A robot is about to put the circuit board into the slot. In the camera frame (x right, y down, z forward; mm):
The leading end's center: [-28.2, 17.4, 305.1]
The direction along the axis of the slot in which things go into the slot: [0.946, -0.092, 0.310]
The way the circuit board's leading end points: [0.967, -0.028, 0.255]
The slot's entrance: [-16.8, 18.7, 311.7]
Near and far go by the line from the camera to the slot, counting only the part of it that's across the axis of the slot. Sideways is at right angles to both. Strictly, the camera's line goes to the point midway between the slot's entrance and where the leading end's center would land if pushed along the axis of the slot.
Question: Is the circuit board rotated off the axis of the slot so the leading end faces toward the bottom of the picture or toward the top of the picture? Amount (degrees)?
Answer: Down, 3.9°
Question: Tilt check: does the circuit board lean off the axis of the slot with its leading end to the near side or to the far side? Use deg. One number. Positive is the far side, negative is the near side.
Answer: -3.1
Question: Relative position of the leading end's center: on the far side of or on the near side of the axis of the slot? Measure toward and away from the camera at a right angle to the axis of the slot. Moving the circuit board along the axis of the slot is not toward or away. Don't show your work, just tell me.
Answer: Near side
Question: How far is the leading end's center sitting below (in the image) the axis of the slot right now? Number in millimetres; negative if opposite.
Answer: -2.2
